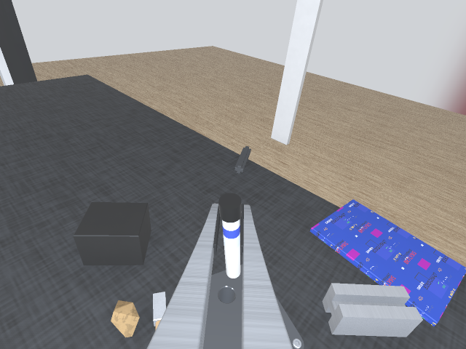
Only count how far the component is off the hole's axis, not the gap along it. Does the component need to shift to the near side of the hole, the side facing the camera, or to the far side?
near
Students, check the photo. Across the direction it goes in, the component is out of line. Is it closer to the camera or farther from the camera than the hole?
Farther
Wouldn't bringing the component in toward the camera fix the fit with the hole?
Yes
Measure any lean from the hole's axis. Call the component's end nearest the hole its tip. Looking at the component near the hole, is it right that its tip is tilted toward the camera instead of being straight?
No
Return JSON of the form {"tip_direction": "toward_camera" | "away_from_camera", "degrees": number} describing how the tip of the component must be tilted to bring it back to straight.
{"tip_direction": "toward_camera", "degrees": 7}
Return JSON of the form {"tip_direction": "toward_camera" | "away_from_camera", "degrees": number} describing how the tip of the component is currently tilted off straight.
{"tip_direction": "away_from_camera", "degrees": 7}
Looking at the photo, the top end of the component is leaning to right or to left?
left
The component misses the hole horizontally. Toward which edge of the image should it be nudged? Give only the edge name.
left
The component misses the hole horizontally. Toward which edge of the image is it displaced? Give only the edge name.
right
